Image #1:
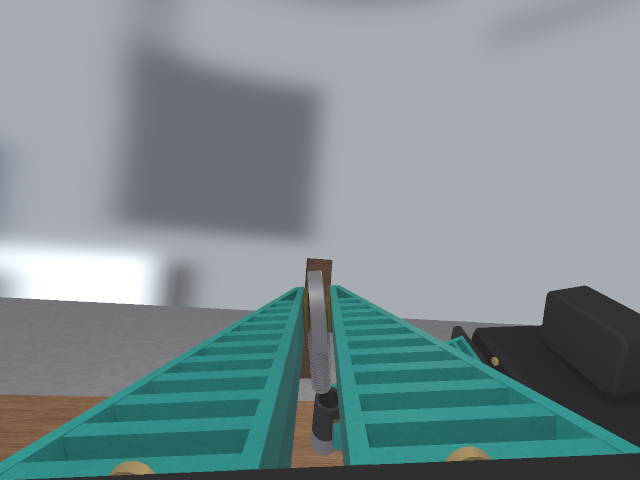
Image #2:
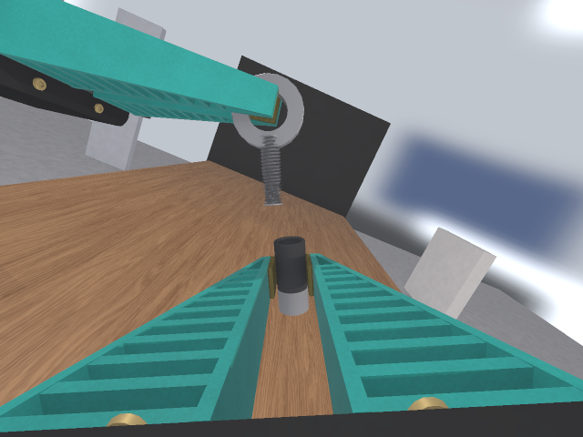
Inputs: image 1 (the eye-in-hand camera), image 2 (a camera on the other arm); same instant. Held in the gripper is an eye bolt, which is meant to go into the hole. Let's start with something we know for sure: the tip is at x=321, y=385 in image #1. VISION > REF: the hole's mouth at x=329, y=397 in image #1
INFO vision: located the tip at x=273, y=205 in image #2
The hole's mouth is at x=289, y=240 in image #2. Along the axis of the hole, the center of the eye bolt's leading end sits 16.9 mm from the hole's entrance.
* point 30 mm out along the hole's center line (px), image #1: x=334, y=354
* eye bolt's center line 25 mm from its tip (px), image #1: x=319, y=346
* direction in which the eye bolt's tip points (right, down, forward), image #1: [0.05, 0.92, 0.39]
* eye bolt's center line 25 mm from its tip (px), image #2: x=270, y=153
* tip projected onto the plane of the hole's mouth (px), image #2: x=275, y=237
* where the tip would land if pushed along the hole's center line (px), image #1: x=319, y=409
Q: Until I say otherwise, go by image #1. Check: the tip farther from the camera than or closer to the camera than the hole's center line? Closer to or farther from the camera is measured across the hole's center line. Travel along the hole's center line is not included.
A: closer
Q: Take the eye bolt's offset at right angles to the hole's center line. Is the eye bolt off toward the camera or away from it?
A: toward
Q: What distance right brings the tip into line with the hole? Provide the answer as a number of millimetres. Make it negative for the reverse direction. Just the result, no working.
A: 4.5
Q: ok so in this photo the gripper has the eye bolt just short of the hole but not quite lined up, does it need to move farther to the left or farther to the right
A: farther to the right
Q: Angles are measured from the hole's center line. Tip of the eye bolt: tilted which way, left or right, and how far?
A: 7° to the right
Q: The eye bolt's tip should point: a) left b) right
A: a
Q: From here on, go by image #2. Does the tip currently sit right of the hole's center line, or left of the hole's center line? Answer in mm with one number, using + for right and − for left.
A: -6.6
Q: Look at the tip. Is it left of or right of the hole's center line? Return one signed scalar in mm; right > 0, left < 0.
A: -6.6
